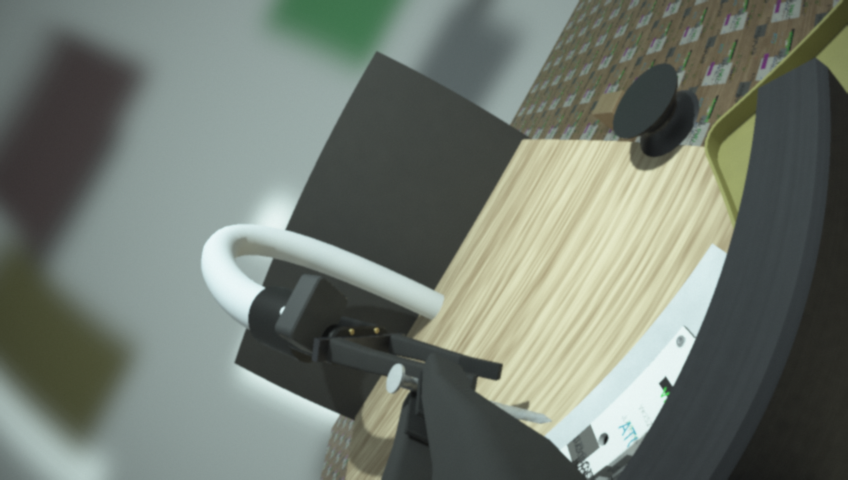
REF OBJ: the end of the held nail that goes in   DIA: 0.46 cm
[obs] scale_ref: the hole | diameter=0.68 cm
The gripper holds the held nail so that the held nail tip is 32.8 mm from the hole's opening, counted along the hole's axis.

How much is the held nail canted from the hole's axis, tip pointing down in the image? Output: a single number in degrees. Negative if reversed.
-4
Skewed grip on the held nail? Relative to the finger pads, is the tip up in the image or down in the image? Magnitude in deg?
0°
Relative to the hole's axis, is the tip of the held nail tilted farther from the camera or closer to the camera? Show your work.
Tip at [551, 420]
50 mm back along its center line: [463, 399]
If it were straight, that would be at [454, 386]
The difference has a component of 10.5 px closer to the camera
At about 1.11 px/mm, that's 10.5 / 1.11 = 9.5 mm
Its tail end leans asin(9.5 / 50) = 11° that way, so its tip points farther from the camera
Final answer: farther
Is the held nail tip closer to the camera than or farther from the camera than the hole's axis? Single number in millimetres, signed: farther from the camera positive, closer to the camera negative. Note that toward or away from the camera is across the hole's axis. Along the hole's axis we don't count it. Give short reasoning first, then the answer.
Tip at [551, 420], hole at [603, 439]
Gap along the axis ≈ 32.8 mm
Pushed straight in, it lands at [599, 435]
Its miss has a component of 5.0 px farther from the camera
Scale that way ≈ 1.44 px/mm
Offset = 5.0 / 1.44 = 3.5 mm
Final answer: 3.5
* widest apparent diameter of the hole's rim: 14 px
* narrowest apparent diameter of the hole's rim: 10 px
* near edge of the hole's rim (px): [608, 440]
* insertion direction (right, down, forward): [0.87, 0.46, 0.16]
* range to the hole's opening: 19.1 cm
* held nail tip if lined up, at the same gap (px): [555, 424]
